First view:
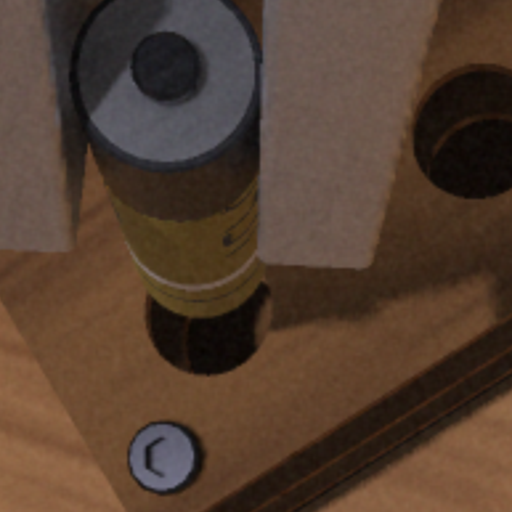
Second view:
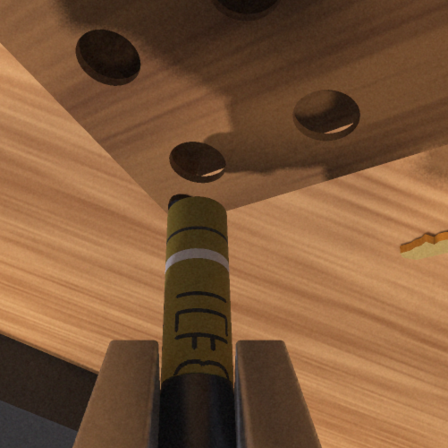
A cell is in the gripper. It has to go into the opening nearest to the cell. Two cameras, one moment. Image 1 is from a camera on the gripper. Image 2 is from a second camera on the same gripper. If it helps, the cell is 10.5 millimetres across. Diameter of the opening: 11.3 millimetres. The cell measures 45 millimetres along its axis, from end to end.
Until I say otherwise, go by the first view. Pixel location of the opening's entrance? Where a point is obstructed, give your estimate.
(207, 310)

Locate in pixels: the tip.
(201, 251)

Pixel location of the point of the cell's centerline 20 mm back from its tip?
(188, 186)

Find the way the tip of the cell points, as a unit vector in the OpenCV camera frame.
[0.01, -0.03, 1.00]

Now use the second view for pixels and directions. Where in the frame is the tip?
(197, 214)

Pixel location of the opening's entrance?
(197, 163)

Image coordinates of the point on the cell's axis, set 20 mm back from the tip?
(197, 313)

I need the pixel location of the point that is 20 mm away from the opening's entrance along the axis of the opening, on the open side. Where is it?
(177, 244)

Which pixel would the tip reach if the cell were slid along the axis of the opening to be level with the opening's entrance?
(210, 157)

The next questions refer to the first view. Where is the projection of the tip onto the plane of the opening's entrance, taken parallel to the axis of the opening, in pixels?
(237, 287)

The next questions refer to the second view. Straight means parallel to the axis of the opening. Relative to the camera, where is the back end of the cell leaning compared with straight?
Toward the camera

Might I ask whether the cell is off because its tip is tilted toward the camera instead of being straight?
No

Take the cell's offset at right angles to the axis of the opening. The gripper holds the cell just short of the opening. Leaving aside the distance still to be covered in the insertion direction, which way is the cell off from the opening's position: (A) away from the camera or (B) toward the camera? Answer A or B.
B

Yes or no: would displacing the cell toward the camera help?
No

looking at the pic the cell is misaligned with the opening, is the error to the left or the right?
to the right

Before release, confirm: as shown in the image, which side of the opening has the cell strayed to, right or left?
Right

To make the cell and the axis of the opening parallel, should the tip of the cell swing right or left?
Right

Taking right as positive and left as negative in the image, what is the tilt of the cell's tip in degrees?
-10.0°
